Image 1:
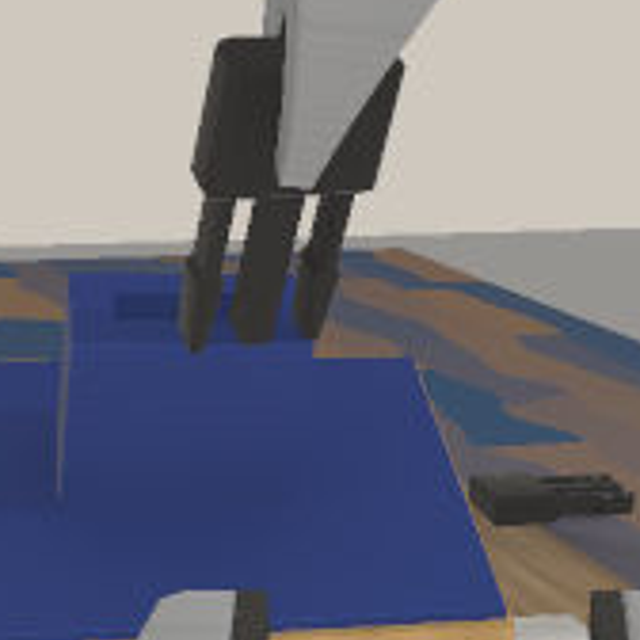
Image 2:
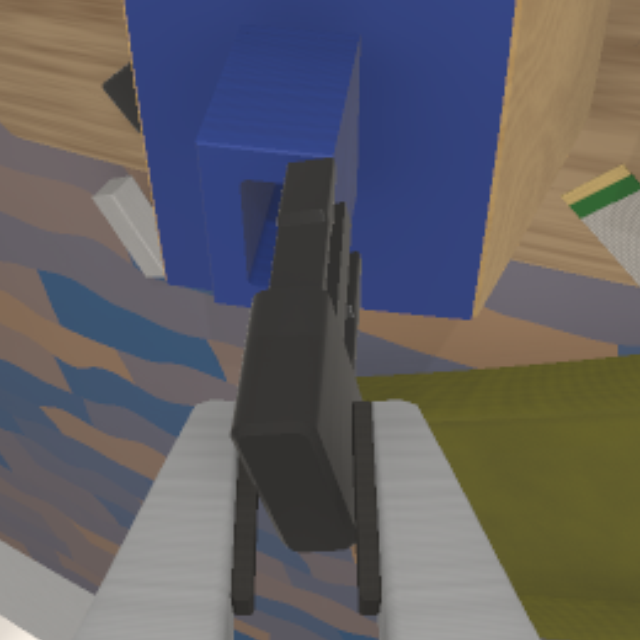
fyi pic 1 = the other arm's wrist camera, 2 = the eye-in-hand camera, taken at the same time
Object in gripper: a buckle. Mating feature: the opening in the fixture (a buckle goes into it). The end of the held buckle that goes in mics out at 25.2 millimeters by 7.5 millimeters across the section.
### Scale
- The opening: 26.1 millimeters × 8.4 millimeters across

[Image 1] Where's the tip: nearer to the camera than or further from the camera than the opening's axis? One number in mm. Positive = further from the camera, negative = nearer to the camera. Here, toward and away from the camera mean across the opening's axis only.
-8.5
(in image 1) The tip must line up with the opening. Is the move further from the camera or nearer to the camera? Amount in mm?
further, 8.5 mm
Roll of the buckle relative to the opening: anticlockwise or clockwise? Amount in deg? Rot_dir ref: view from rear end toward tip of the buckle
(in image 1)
anticlockwise, 12.8°
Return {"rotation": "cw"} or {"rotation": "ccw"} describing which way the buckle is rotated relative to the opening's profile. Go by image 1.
{"rotation": "ccw"}
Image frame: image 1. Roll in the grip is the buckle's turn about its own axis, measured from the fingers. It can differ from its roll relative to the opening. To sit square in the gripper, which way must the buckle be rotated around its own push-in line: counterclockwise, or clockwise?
It must be rotated clockwise, by 13.1 degrees.
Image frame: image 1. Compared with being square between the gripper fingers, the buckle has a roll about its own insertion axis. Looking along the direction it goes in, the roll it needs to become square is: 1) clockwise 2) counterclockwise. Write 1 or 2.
1
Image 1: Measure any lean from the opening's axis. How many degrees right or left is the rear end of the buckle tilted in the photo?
4.7° right.
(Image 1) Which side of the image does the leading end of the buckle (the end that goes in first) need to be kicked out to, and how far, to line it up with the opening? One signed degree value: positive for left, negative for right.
-4.7°
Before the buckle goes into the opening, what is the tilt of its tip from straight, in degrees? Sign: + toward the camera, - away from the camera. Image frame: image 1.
-4.6°
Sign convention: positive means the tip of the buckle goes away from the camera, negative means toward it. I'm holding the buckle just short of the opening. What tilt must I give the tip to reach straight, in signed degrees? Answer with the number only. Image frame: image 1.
-4.6
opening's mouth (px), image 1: (189, 306)
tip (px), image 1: (248, 332)
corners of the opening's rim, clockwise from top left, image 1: (110, 293), (262, 293), (268, 320), (112, 320)
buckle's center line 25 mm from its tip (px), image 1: (277, 207)
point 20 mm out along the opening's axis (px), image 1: (200, 203)
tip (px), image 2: (325, 214)
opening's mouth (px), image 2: (268, 237)
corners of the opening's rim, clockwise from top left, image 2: (239, 178), (290, 184), (294, 290), (247, 284)
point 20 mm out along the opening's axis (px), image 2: (243, 328)
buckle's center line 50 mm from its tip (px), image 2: (300, 472)
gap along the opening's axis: 1.5 mm
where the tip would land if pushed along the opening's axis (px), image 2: (327, 207)
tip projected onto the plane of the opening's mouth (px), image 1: (247, 340)
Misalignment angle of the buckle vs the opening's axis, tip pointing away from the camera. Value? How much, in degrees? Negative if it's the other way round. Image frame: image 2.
4.8
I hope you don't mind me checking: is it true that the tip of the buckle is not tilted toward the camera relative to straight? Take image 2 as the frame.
Yes
